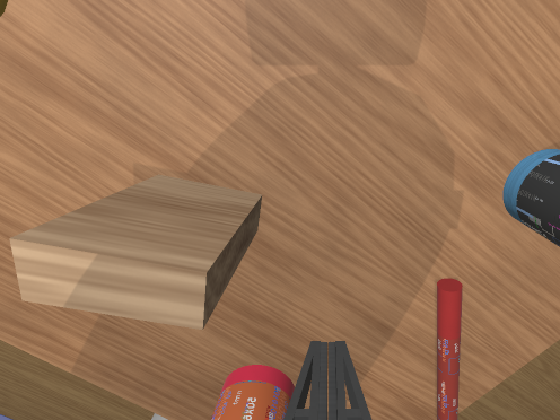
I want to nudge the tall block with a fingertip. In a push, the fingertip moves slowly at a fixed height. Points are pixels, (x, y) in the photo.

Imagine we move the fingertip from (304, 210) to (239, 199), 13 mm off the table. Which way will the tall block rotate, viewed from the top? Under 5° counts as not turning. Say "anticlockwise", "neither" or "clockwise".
anticlockwise
